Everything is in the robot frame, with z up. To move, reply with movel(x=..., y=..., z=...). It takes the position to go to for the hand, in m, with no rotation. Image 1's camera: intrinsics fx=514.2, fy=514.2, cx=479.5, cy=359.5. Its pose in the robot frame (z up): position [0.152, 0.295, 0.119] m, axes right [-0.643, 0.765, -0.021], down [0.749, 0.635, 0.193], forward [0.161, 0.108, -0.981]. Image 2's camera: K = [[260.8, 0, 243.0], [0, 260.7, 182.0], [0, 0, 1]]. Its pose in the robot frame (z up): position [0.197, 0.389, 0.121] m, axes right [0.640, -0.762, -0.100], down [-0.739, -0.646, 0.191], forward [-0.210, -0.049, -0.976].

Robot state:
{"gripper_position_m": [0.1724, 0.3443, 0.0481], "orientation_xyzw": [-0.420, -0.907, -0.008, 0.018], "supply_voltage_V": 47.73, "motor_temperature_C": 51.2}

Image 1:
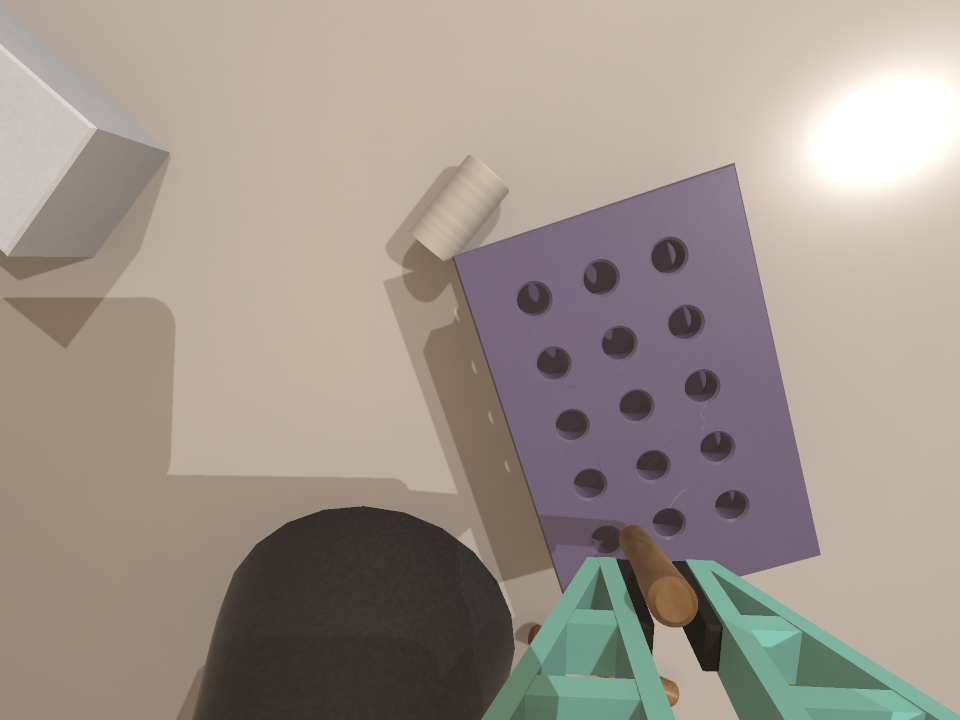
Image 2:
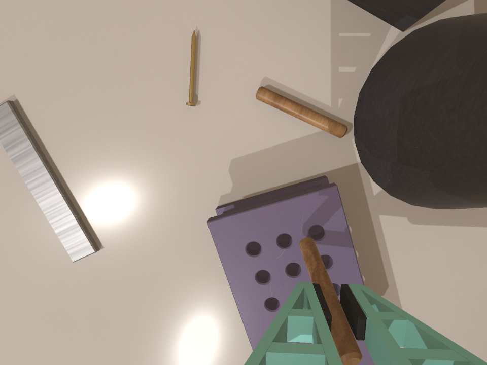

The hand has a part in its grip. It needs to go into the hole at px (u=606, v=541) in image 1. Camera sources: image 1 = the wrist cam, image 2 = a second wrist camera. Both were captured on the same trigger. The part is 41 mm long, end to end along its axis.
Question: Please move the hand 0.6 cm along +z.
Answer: movel(x=0.1724, y=0.3443, z=0.0541)
